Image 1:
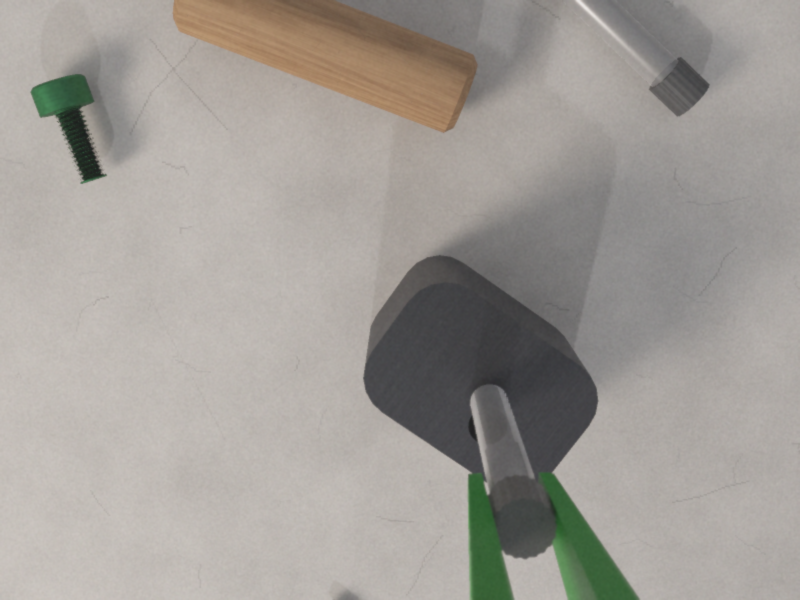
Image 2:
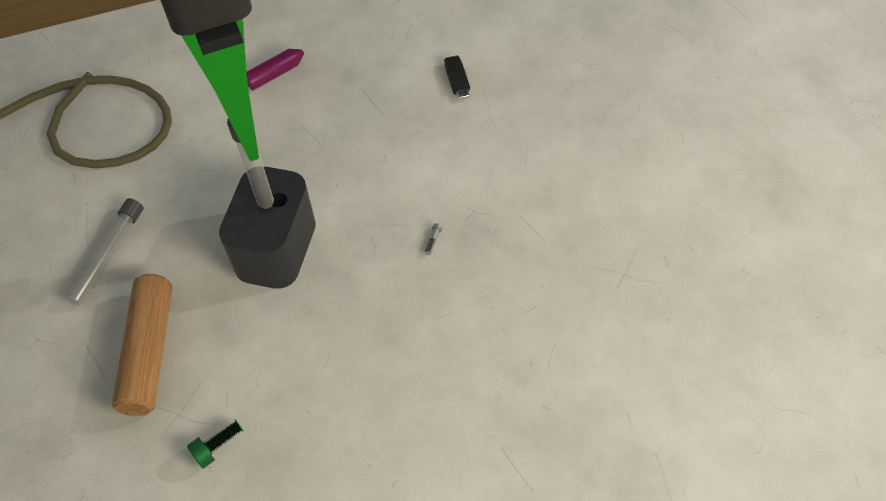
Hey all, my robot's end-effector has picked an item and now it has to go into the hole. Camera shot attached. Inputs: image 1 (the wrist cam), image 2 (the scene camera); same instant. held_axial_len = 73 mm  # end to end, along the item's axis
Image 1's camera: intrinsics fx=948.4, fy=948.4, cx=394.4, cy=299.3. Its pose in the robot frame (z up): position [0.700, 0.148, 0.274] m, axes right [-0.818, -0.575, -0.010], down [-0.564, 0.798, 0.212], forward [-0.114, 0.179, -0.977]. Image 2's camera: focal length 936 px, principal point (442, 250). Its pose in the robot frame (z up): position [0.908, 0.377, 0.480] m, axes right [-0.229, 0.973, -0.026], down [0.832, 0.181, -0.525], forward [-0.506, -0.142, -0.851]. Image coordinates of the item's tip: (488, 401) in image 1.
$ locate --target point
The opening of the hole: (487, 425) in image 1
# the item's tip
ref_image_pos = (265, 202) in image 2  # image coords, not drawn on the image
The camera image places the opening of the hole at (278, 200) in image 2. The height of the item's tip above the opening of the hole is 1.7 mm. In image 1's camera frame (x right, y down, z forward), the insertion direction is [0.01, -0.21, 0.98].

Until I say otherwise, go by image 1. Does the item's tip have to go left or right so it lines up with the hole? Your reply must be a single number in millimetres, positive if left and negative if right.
2
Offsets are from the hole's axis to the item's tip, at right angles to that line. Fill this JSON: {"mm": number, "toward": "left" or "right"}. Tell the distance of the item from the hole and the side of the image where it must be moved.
{"mm": 2, "toward": "left"}
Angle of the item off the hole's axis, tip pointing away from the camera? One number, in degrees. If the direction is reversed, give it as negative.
0
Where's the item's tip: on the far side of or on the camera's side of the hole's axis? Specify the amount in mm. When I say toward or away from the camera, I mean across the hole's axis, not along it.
Camera's side, 7 mm
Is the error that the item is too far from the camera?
No
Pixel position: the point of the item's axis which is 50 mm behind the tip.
(510, 478)
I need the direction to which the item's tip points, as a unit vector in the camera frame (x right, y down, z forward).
[0.01, -0.21, 0.98]
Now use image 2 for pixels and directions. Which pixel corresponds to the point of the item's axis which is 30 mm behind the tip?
(255, 171)
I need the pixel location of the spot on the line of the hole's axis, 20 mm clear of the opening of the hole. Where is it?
(272, 179)
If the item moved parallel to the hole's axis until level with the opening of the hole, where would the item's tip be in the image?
(266, 204)
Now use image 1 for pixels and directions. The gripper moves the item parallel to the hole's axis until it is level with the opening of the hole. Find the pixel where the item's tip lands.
(488, 399)
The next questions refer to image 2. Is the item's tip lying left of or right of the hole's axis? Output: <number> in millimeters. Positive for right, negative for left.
-7
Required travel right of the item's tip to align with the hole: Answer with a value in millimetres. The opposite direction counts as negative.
7
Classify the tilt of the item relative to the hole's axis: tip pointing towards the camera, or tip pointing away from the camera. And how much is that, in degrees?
0 degrees
